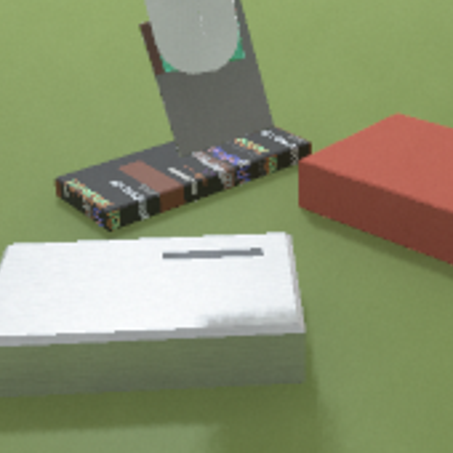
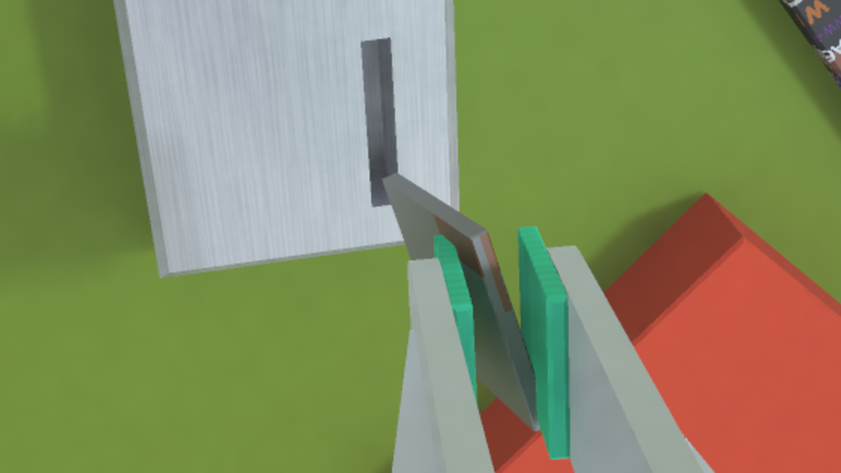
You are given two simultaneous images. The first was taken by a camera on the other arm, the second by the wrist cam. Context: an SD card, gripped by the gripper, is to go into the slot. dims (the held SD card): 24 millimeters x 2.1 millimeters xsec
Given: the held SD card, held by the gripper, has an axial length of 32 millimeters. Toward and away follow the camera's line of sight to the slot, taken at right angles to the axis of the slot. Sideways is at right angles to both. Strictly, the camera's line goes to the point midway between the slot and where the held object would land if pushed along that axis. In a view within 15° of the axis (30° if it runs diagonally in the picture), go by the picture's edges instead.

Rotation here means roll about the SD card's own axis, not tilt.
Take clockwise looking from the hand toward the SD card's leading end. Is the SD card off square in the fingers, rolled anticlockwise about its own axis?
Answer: Yes

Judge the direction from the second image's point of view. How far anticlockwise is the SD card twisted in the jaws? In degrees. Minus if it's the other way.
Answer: +15.2
